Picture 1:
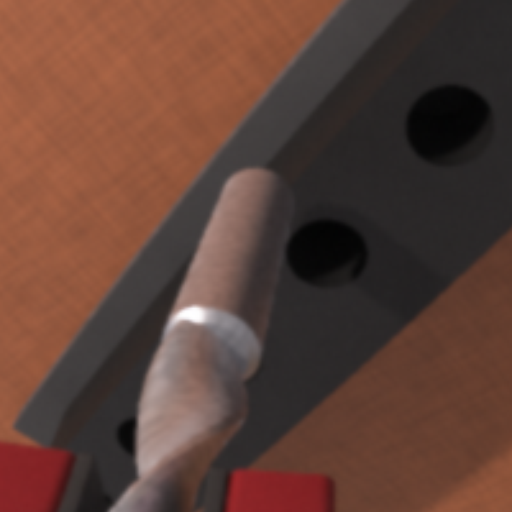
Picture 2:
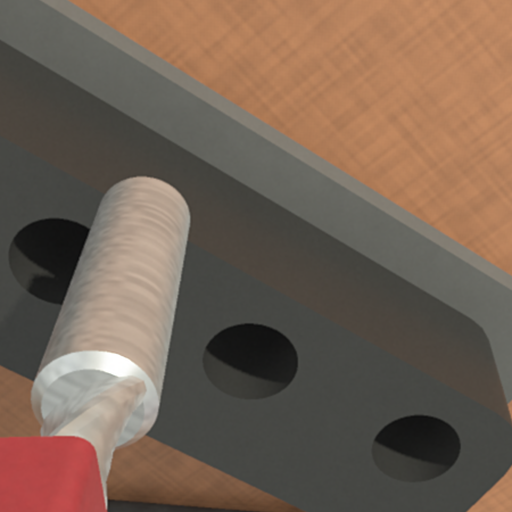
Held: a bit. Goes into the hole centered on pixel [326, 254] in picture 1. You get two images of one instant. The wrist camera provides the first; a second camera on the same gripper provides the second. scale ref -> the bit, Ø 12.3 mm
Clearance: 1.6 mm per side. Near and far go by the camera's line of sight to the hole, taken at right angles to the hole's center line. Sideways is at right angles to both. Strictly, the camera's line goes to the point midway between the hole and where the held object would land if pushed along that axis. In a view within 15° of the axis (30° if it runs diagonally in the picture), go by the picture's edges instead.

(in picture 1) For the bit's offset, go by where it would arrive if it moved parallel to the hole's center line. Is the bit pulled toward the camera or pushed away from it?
pulled
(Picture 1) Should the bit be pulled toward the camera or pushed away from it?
pushed
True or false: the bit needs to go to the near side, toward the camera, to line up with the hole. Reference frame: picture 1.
False
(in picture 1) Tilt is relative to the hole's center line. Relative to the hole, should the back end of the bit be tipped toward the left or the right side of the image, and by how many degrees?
Toward the right side, 2 degrees
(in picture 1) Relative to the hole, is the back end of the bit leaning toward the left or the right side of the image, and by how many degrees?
Toward the left side, 2 degrees
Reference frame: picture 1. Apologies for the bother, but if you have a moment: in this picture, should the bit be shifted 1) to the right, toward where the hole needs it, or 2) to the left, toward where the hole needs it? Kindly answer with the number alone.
1
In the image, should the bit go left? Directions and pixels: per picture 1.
No
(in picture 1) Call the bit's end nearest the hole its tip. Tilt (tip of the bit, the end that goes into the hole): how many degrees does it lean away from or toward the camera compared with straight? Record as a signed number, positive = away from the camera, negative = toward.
2°
